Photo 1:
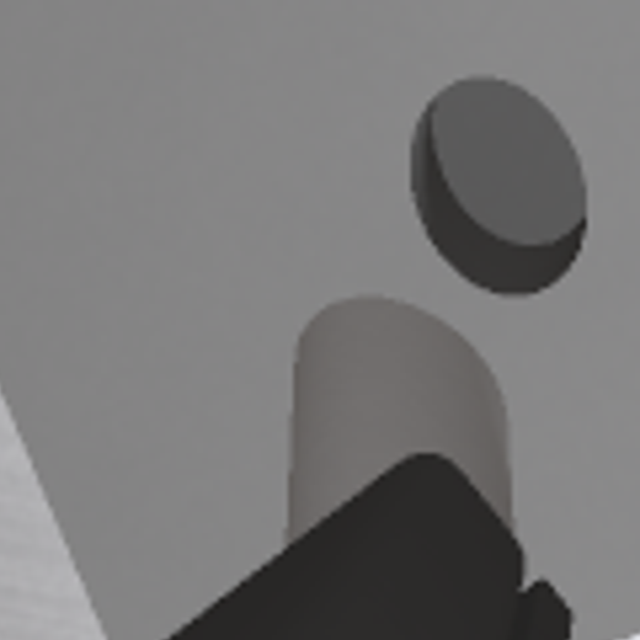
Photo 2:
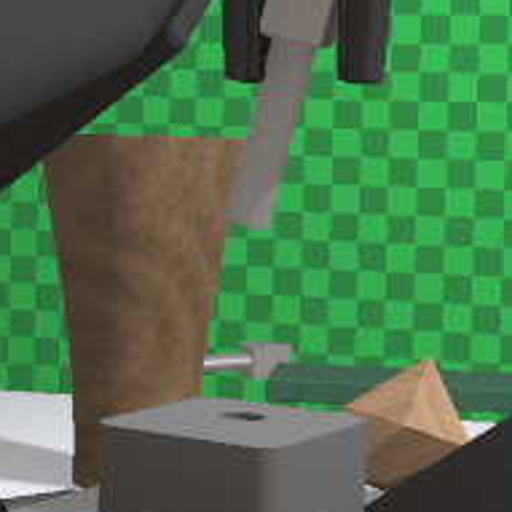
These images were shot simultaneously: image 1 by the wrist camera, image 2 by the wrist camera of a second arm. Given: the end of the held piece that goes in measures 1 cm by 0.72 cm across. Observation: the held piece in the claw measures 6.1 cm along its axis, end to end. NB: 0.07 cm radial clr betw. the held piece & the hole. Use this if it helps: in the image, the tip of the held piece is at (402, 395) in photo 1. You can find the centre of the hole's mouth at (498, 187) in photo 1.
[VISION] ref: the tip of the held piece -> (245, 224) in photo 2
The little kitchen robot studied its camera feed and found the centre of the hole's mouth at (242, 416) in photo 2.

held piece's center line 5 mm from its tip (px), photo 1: (402, 457)
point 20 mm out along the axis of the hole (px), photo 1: (466, 268)
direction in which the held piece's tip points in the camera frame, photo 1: [0.03, -0.57, 0.82]
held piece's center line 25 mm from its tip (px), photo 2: (274, 117)
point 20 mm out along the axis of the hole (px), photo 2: (244, 327)
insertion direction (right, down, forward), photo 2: [-0.02, 1.00, 0.01]
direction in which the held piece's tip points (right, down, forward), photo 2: [-0.25, 0.95, 0.16]
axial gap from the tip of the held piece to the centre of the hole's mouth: 43.3 mm
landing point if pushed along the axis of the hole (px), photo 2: (241, 416)
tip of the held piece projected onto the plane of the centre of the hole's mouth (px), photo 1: (484, 193)
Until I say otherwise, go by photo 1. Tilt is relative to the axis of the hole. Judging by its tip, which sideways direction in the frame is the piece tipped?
Left
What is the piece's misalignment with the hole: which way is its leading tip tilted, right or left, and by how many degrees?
Left, 6 degrees
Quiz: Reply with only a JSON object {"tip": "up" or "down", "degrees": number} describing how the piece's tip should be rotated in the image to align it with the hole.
{"tip": "down", "degrees": 15}
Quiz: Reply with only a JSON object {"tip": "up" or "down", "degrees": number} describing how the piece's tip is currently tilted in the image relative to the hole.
{"tip": "up", "degrees": 15}
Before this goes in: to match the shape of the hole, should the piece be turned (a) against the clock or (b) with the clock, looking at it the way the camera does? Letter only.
b
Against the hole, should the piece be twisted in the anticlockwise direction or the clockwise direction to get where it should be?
clockwise
